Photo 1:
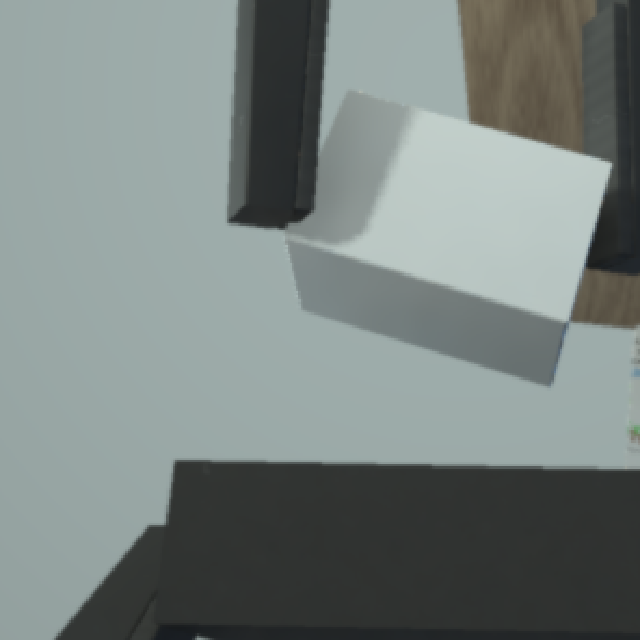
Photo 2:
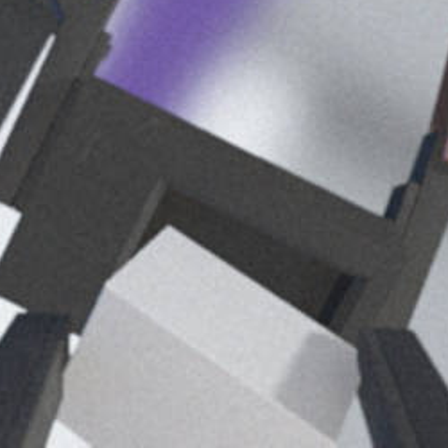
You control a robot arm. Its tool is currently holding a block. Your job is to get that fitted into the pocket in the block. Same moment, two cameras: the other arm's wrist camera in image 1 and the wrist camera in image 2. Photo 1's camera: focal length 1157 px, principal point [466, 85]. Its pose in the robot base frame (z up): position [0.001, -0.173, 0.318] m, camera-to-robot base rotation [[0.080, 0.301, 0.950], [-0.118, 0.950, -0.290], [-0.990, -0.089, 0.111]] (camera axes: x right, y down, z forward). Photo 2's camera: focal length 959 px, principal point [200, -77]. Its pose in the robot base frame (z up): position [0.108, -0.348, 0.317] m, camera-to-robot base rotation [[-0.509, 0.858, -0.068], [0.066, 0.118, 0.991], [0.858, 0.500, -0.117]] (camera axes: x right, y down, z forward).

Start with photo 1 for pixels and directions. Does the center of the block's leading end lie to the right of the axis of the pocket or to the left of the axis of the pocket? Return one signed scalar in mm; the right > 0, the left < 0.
-0.4

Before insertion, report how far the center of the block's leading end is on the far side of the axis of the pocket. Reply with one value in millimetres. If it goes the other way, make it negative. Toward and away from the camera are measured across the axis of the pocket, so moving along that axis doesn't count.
-2.6

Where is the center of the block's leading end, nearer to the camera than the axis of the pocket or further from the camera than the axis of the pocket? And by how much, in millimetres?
2.6 mm nearer

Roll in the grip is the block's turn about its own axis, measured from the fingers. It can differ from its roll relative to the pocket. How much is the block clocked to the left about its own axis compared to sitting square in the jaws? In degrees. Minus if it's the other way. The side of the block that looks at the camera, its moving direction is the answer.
24

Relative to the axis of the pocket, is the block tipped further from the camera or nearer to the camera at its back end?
Further

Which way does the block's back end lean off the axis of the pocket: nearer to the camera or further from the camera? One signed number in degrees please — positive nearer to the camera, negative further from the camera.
-5

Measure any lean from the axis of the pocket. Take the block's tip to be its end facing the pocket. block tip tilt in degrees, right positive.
-17

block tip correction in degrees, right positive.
17
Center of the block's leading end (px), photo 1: [422, 316]
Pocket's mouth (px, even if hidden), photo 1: [419, 496]
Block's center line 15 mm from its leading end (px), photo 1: [457, 217]
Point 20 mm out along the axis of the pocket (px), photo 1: [425, 336]
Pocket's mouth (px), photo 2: [230, 293]
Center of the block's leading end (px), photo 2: [235, 347]
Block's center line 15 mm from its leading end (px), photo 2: [202, 395]
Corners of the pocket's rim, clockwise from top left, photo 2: [165, 189], [355, 282], [294, 396], [108, 304]
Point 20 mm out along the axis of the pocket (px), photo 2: [226, 353]
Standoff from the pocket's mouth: 21.9 mm
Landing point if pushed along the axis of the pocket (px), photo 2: [238, 282]
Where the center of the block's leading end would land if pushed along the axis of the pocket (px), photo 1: [416, 492]

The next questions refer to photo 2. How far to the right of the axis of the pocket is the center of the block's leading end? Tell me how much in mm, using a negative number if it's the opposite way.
1.3
